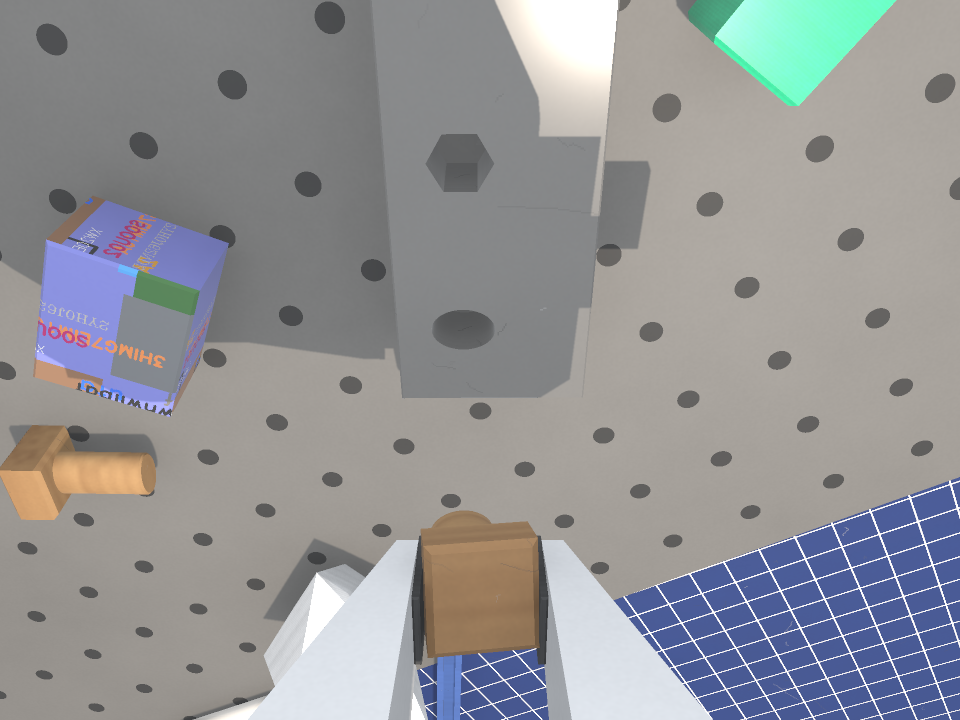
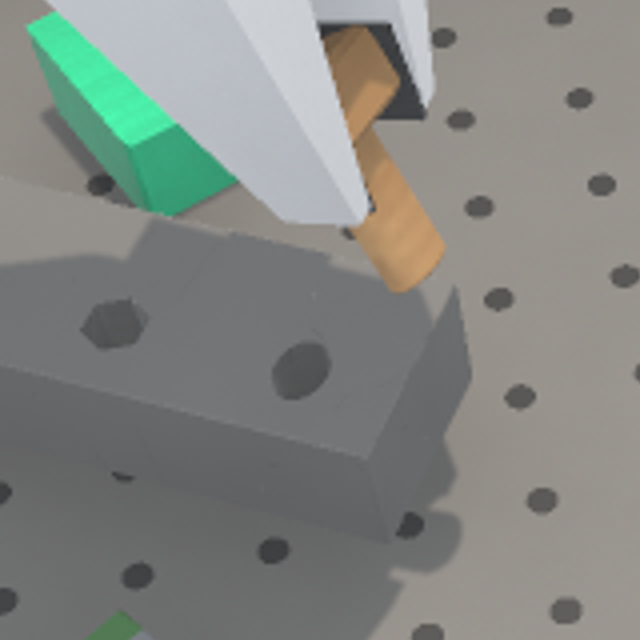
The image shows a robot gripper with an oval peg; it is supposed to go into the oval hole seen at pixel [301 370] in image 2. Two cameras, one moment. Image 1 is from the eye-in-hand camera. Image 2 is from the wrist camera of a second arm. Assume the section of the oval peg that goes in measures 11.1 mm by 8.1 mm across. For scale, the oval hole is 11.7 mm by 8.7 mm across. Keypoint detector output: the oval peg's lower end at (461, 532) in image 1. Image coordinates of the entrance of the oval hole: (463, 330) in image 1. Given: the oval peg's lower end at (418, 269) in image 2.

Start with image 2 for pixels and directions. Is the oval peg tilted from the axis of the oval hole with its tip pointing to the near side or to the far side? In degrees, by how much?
24 degrees to the near side

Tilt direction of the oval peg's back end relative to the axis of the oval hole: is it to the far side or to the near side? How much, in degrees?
24 degrees to the far side

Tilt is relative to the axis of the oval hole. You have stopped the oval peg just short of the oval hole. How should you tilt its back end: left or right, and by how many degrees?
Right, 20°

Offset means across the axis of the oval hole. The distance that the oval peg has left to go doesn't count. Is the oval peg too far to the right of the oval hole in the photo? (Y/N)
Y

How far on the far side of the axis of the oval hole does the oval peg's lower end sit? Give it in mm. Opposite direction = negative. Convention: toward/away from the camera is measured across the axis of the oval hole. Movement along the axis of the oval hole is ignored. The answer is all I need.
-13.5

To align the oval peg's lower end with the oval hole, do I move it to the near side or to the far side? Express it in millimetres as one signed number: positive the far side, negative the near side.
13.5
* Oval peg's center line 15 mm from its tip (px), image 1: (471, 562)
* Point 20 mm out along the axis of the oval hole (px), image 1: (461, 396)
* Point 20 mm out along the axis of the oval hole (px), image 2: (271, 271)
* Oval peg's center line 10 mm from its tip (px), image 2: (378, 205)
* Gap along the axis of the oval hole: 27.5 mm
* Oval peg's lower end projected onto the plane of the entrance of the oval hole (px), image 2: (446, 407)
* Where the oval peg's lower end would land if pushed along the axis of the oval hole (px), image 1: (464, 429)
